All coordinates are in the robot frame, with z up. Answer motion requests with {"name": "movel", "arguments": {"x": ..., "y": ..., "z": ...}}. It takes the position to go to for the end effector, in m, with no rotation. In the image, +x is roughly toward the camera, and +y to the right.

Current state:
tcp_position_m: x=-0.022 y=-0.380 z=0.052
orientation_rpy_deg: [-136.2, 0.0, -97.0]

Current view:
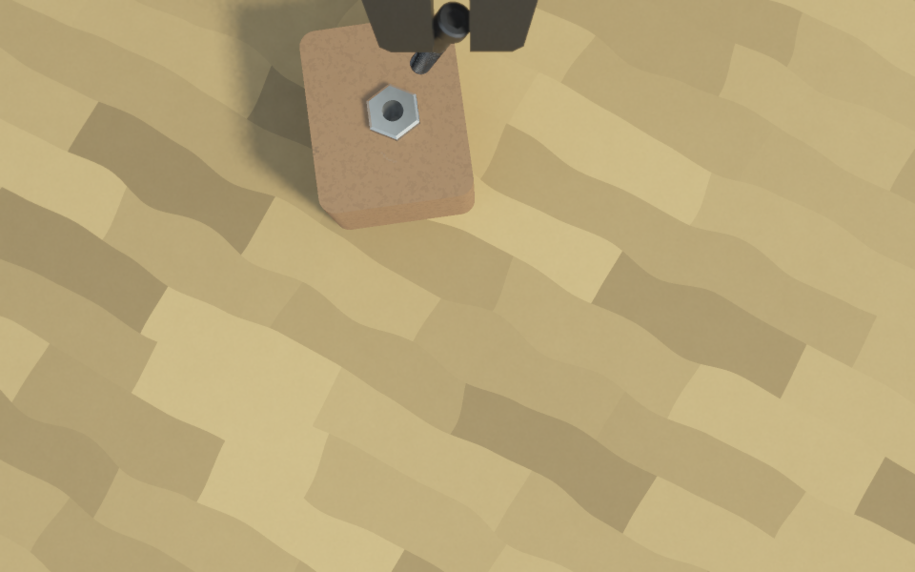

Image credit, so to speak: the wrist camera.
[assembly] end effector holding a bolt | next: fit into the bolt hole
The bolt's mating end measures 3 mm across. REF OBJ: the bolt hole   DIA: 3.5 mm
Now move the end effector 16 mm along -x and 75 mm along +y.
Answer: {"name": "movel", "arguments": {"x": -0.038, "y": -0.305, "z": 0.052}}

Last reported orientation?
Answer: [-136.2, 0.0, -97.0]

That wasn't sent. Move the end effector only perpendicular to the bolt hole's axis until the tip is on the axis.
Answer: {"name": "movel", "arguments": {"x": -0.022, "y": -0.386, "z": 0.052}}
